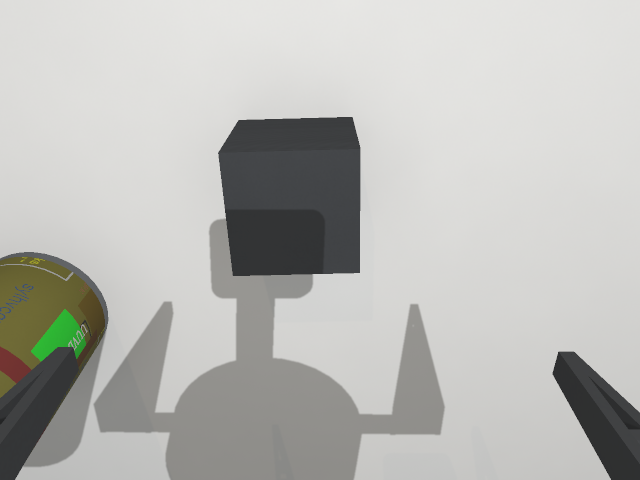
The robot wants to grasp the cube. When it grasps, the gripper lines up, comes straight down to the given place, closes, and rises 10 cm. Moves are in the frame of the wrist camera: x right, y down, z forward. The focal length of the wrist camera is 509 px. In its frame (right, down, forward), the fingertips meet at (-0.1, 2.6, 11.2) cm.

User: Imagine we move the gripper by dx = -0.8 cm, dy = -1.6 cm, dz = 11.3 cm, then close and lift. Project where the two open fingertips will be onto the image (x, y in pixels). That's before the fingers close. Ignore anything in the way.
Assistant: (179, 262) and (418, 264)

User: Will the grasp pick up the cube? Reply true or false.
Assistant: false
